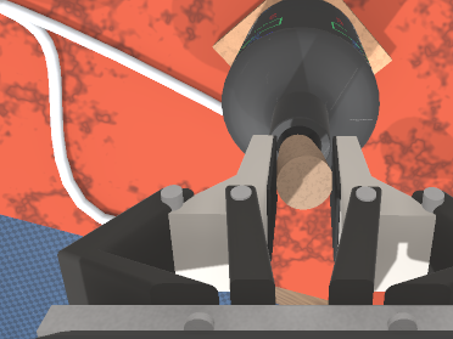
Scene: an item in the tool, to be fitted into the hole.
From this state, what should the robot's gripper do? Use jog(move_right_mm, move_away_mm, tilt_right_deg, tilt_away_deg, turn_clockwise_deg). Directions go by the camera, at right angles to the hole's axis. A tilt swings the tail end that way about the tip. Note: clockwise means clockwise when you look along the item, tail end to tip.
jog(0.5, 1.5, -6, 7, 0)

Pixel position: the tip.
(297, 152)

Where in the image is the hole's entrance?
(299, 146)

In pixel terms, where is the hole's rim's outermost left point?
(276, 145)

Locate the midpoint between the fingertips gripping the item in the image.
(304, 169)

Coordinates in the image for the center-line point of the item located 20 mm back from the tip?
(304, 178)

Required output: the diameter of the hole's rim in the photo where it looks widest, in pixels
45 px

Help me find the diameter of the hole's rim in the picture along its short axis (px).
40 px

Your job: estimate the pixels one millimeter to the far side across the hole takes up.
2.7

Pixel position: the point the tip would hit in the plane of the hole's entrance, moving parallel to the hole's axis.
(298, 142)

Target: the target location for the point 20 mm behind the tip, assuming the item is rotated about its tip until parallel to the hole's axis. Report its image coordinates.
(296, 186)
